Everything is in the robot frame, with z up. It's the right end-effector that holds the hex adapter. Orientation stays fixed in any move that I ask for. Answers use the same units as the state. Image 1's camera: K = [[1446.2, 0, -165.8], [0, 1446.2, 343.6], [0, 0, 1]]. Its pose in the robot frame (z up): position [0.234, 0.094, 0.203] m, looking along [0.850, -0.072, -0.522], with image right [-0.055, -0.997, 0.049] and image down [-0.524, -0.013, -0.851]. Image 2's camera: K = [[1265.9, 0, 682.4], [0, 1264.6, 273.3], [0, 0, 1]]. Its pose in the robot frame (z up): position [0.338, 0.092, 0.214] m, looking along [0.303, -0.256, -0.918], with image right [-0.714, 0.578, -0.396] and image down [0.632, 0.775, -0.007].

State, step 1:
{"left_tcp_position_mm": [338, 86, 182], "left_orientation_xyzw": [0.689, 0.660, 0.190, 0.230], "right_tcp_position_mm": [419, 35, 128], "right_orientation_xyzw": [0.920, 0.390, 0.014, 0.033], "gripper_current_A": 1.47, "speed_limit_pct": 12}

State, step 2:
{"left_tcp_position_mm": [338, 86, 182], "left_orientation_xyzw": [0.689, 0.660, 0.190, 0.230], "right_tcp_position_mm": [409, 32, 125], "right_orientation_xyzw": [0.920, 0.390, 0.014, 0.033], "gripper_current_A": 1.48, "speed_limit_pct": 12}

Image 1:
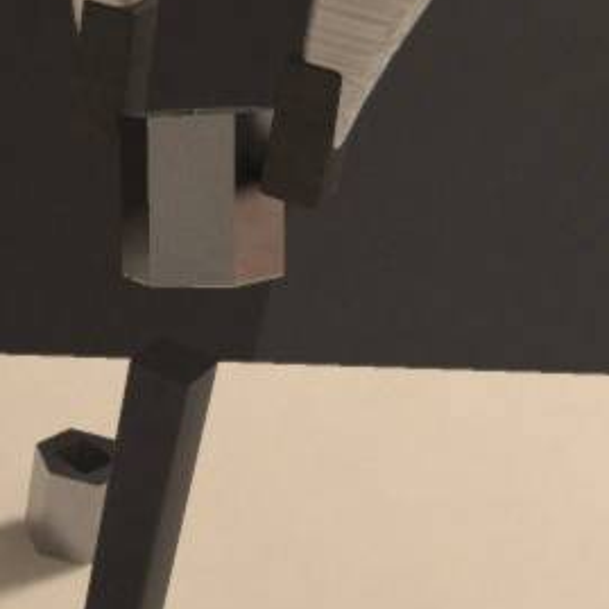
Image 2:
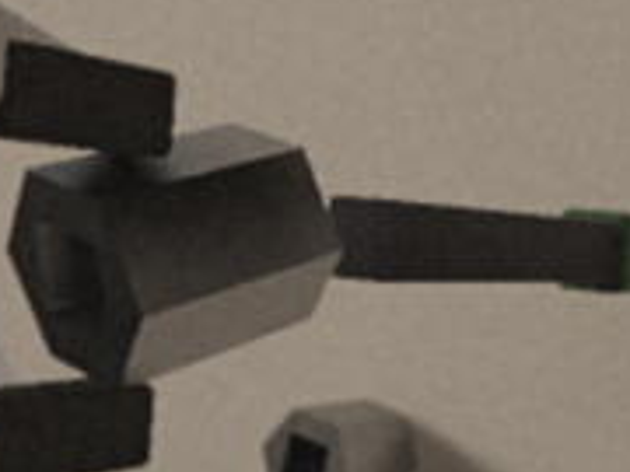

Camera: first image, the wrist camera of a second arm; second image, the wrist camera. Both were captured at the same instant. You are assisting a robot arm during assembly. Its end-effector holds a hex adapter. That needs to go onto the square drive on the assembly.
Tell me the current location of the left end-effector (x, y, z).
[338, 86, 182]
